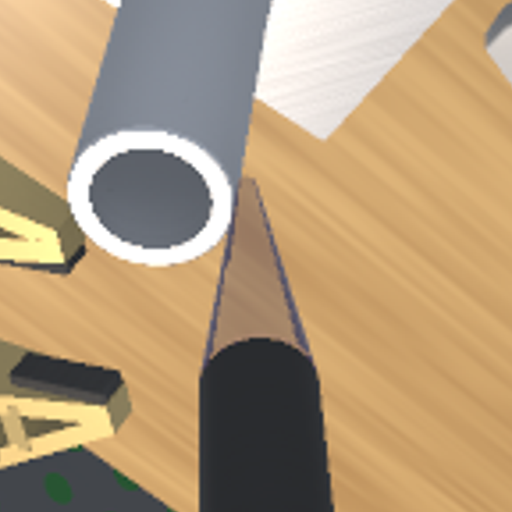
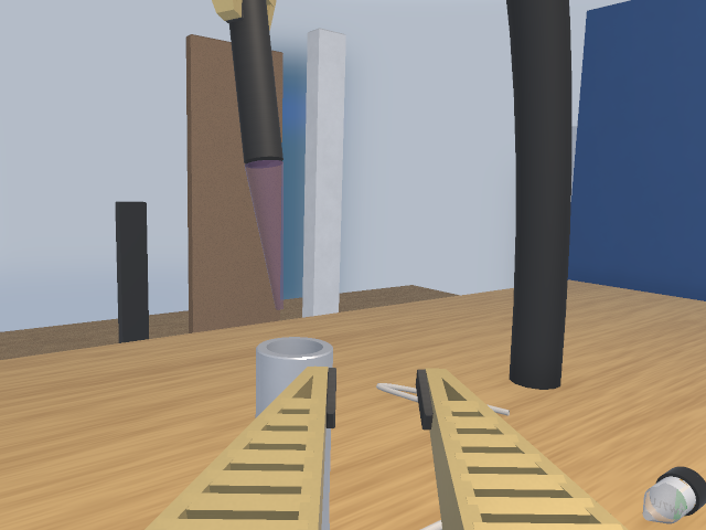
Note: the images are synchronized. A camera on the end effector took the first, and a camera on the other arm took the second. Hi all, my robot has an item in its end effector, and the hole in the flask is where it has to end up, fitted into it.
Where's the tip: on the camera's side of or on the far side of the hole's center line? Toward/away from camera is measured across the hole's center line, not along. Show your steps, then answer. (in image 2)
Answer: Image 2: tip at (279, 309), hole at (294, 346)
Image 1: tip at (246, 185), hole at (150, 199)
Let g be the gap along the axis, d the offset away from image 2's camera, and s the offset to the right in image 2
s ≈ -4.5 mm
In image 2 it looks 11.0 mm out along the axis: 0.96 g + 0.28 d = 11.0
In image 1 it looks 10.6 mm across the axis (right is positive): 0.88 d + 0.47 s = 10.6
Solving: g = 7.2 mm, d = 14.4 mm
Answer: far side

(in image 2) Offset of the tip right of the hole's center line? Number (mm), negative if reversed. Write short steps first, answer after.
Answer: Tip at (279, 309), hole at (294, 346)
Gap along the axis ≈ 7.3 mm
Pushed straight in, it lands at (279, 333)
Its miss has a component of 15.6 px left
Scale that way ≈ 3.5 px/mm
Offset = 15.6 / 3.5 = 4.5 mm
Answer: -4.5

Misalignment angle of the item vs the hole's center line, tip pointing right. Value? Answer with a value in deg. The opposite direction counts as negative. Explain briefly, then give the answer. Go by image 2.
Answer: Tip at (279, 309)
50 mm back along its center line: (261, 142)
If it were straight, that would be at (281, 137)
The difference has a component of 20.9 px left
At about 3.45 px/mm, that's 20.9 / 3.45 = 6.1 mm
Its back end leans asin(6.1 / 50) = 7° that way, so its tip points right
Answer: 7

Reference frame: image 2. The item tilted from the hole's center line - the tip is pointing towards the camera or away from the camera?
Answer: towards
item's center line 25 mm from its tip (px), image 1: (253, 290)
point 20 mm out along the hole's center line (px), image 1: (127, 300)
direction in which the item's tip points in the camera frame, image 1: [0.00, -0.49, 0.87]
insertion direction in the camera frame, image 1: [0.11, -0.62, 0.78]
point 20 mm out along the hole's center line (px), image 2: (296, 274)
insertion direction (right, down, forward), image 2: [-0.03, 0.99, 0.13]
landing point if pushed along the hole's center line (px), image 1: (252, 150)

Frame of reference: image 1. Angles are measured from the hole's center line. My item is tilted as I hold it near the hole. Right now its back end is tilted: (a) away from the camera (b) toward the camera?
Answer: b

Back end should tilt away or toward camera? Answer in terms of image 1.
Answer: away
